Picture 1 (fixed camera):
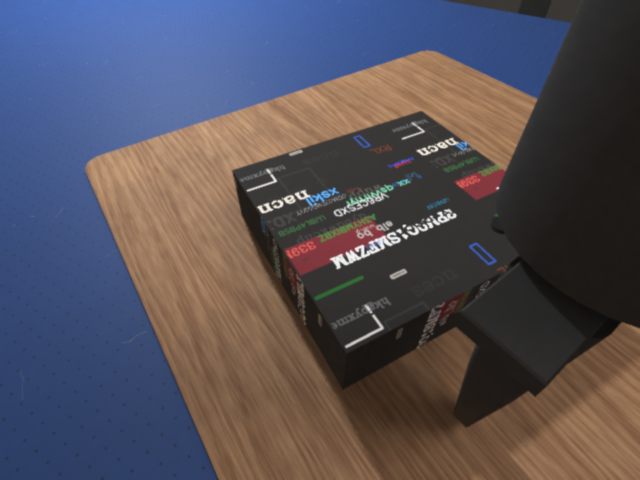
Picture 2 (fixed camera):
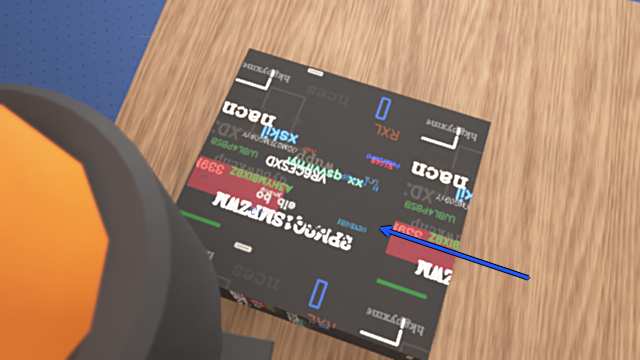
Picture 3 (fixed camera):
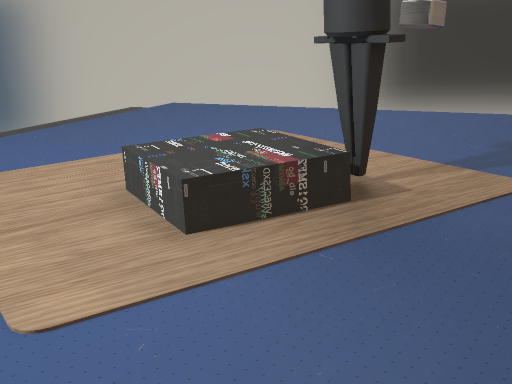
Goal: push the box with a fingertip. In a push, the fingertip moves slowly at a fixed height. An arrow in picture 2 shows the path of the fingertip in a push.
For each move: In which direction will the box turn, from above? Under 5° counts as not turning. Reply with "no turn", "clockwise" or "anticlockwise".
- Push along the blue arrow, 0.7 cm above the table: no turn
